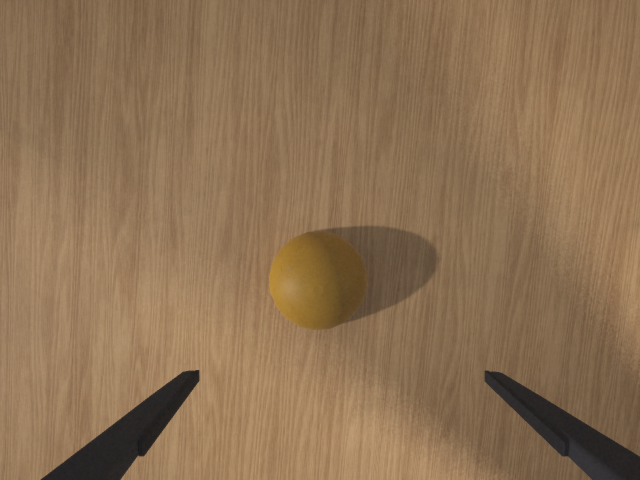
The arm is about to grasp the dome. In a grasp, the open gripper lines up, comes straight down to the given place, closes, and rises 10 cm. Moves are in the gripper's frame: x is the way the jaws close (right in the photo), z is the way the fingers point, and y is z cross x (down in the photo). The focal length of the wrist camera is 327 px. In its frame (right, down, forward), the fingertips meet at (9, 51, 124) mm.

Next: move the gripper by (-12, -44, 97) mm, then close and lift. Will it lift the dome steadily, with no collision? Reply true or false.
false

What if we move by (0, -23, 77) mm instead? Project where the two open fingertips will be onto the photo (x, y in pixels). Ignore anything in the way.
(244, 278) and (421, 279)
